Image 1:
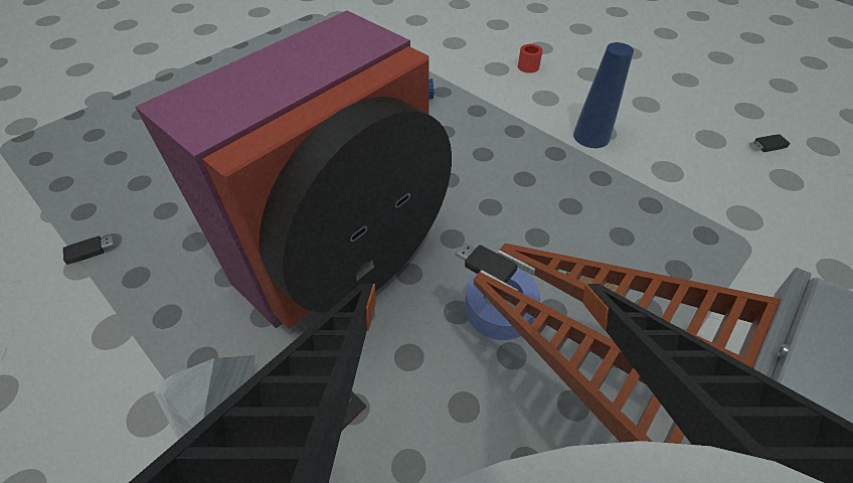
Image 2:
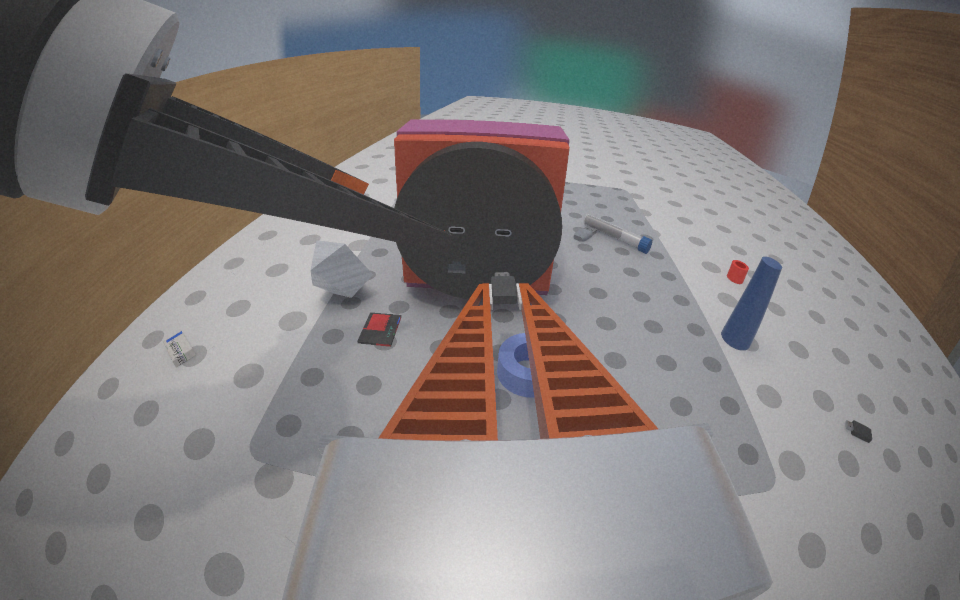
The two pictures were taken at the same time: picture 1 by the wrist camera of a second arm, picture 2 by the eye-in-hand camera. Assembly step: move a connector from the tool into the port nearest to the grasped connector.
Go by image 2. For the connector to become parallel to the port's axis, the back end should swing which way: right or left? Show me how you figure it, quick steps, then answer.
Tip at [501, 274]
20 mm back along its center line: [504, 292]
If it were straight, that would be at [501, 294]
The difference has a component of 2.5 px right
At about 1.93 px/mm, that's 2.5 / 1.93 = 1.3 mm
Its back end leans asin(1.3 / 20) = 4° that way, so its tip points left
Final answer: left
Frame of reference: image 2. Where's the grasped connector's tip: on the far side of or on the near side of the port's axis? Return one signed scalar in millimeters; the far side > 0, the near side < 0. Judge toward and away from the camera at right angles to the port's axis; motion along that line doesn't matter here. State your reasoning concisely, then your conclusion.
Image 2: tip at [501, 274], port at [503, 232]
Image 1: tip at [460, 249], port at [402, 200]
Let g be the gap along the axis, d the offset away from image 2's camera, and s the offset to the right in image 2
s ≈ -0.4 mm
In image 2 it looks 23.1 mm out along the axis: 0.45 g + 0.89 d = 23.1
In image 1 it looks 35.3 mm out along the axis: 0.86 g + 0.43 d + 0.26 s = 35.3
Solving: g = 37.7 mm, d = 6.9 mm
Final answer: 6.9
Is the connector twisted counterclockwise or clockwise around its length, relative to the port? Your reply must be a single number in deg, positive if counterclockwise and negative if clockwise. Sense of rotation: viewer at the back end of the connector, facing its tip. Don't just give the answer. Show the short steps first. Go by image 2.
Across its tip, its midline runs from [494, 274] to [509, 273]
Matched to the port, that would run from [494, 273] to [509, 274]
So it's rolled about 2° counterclockwise
Final answer: 2
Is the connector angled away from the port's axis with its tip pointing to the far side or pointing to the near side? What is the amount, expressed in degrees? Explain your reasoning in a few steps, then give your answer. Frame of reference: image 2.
Tip at [501, 274]
20 mm back along its center line: [504, 292]
If it were straight, that would be at [501, 294]
The difference has a component of 2.7 px to the near side
At about 1.57 px/mm, that's 2.7 / 1.57 = 1.7 mm
Its back end leans asin(1.7 / 20) = 5° that way, so its tip points to the far side
Final answer: 5° to the far side
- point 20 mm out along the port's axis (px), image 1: [432, 220]
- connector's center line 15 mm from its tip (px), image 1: [486, 263]
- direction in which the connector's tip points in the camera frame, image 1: [-0.78, -0.43, 0.47]
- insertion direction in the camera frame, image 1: [-0.74, -0.52, 0.43]
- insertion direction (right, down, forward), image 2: [0.06, -0.60, 0.80]
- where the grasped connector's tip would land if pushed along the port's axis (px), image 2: [502, 242]
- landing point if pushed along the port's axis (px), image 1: [403, 210]
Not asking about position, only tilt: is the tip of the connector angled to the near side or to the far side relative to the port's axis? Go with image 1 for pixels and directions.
far side
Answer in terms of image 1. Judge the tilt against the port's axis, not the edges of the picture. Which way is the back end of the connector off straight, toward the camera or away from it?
Toward the camera, by 2°.
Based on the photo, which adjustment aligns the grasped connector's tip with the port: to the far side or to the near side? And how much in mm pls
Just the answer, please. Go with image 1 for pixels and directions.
5.8 mm to the near side
